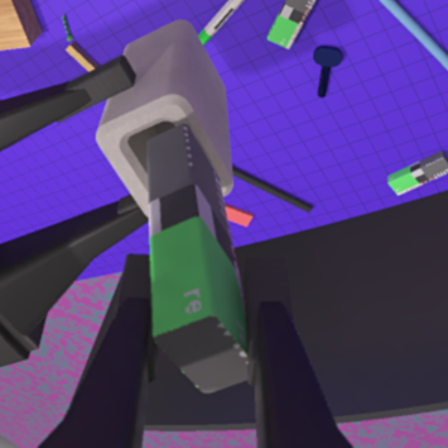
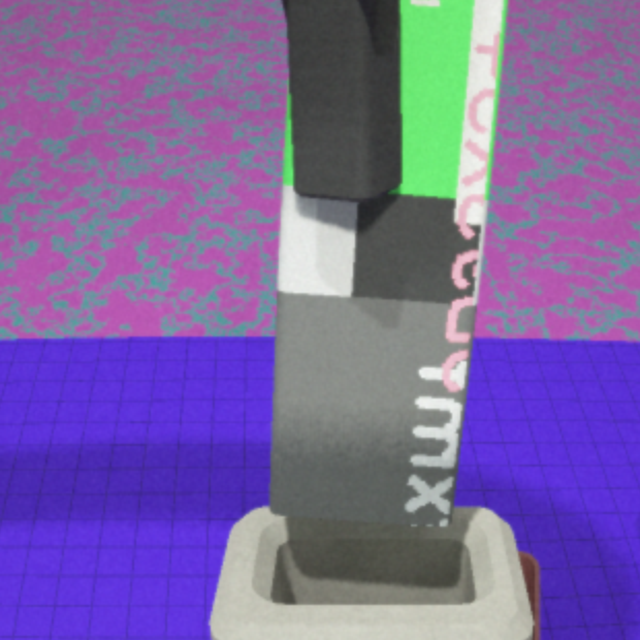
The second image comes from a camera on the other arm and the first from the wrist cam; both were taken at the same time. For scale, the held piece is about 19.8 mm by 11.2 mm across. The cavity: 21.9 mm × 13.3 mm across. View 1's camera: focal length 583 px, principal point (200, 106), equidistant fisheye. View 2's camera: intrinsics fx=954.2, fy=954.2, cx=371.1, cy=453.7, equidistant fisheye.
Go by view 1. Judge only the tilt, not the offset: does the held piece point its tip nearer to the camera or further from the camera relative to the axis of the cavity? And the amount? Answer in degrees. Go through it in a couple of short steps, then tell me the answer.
If it were straight, the held piece would be seen about 32° from end-on
It's seen about 34° from end-on
Its rear end leans 34 - 32 = 2° further from the camera, so its tip points nearer to the camera
Answer: 2° nearer
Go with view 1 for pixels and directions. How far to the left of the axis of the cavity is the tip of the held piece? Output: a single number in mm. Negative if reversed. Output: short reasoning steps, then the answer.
Tip at (184, 161), cavity at (167, 165)
Gap along the axis ≈ 4.2 mm
Pushed straight in, it lands at (184, 153)
Its miss has a component of 16.2 px to the right
Scale that way ≈ 3.95 px/mm
Offset = 16.2 / 3.95 = 4.1 mm
Answer: -4.1
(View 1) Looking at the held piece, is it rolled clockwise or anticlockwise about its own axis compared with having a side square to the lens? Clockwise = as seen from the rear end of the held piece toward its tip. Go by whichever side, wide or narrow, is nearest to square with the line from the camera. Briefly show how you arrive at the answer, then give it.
Across its tip, its midline runs from (163, 171) to (204, 152)
Square to the camera, that would run from (161, 164) to (206, 159)
So it's rolled about 21° anticlockwise
Answer: Anticlockwise
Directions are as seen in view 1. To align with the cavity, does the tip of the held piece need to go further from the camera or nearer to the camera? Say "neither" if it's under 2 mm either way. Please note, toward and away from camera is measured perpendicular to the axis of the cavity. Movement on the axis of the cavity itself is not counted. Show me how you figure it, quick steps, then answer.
View 1: tip at (184, 161), cavity at (167, 165)
View 2: tip at (361, 498), cavity at (373, 557)
Let g be the gap along the axis, d the offset away from view 1's camera, and s the offset to the right in view 1
s ≈ 4.1 mm
In view 1 it looks -1.3 mm out along the axis: 0.54 g + 0.84 d - 0.02 s = -1.3
In view 2 it looks 6.7 mm out along the axis: 0.83 g - 0.29 d + 0.48 s = 6.7
Solving: g = 4.2 mm, d = -4.2 mm
Answer: Further
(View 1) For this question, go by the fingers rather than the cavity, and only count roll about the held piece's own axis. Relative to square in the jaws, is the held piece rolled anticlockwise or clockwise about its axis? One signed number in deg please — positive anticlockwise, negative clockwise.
27
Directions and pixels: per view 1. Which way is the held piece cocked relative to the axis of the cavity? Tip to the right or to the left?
Left
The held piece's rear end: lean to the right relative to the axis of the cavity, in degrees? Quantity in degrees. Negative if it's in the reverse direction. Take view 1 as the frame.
6
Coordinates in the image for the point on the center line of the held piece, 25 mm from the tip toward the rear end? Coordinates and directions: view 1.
(192, 227)
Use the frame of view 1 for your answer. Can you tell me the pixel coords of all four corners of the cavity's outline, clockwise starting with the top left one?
(123, 142), (169, 121), (209, 187), (164, 206)
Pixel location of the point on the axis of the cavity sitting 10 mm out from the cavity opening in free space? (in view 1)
(165, 187)
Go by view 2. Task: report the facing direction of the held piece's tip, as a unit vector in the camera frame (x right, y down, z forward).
[-0.07, 0.91, 0.40]
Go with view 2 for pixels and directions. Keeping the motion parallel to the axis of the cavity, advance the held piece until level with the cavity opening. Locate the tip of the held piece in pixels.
(361, 530)
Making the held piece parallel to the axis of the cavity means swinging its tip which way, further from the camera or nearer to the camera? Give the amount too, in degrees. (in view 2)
4° further
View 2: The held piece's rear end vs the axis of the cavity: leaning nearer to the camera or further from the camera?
Further
